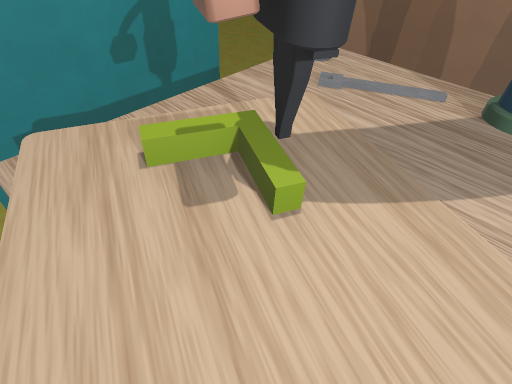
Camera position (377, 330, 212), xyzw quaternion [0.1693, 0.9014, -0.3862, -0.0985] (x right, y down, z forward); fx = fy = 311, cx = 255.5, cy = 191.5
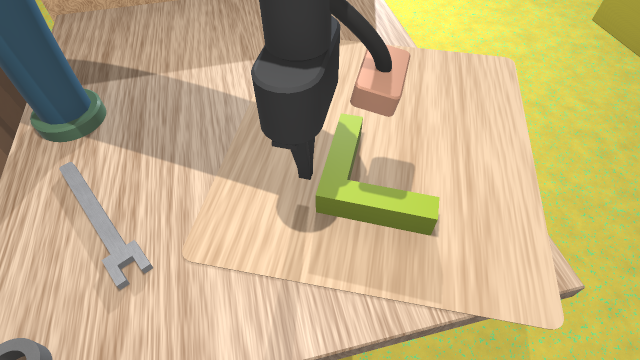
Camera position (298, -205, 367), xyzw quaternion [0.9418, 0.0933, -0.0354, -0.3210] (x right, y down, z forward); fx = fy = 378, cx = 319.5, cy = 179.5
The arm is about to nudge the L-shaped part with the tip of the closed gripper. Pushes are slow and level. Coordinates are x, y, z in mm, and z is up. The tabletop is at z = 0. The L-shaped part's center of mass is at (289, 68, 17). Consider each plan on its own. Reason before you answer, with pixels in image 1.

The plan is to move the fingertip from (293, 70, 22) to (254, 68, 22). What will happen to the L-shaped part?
Center of mass: (230, 148)
Path: (227, 146) to (260, 138)
Looking along the push, its line passes 2 mm right of the center of mass.
That leaves almost no lever to turn it.
Answer: It slides along with almost no turn.

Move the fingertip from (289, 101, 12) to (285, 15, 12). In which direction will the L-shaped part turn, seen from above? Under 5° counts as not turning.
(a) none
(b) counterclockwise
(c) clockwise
Center of mass: (230, 148)
Path: (240, 170) to (218, 126)
Looking along the push, its line passes 1 mm right of the center of mass.
That leaves almost no lever to turn it.
Answer: a

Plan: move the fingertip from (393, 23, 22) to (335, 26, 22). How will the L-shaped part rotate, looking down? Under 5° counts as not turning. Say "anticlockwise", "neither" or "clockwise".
Center of mass: (230, 148)
Path: (123, 139) to (178, 131)
Looking along the push, its line passes 41 mm left of the center of mass.
Pushing on the left turns it clockwise.
Answer: clockwise

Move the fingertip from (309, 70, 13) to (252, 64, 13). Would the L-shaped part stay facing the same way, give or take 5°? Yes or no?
Center of mass: (230, 148)
Path: (212, 156) to (260, 142)
The line of the push goes through the center of mass.
That leaves almost no lever to turn it.
Answer: Yes
